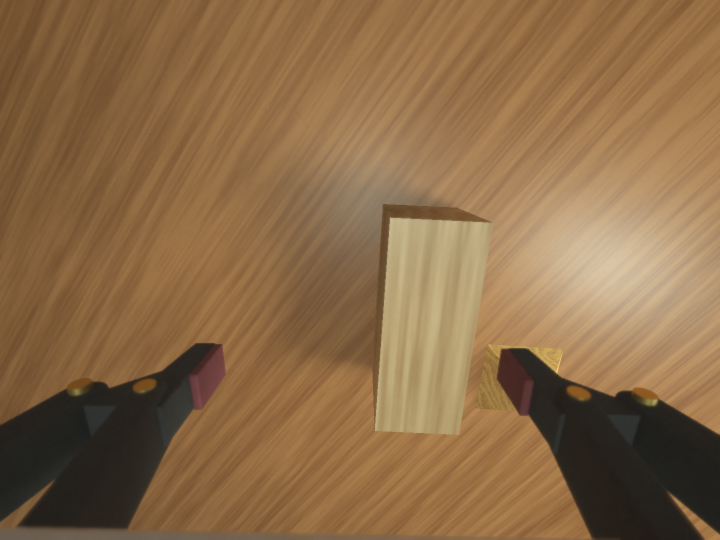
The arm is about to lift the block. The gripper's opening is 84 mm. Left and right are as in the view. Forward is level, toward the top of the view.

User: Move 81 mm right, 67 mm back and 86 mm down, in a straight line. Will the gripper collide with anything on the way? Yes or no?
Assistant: Yes
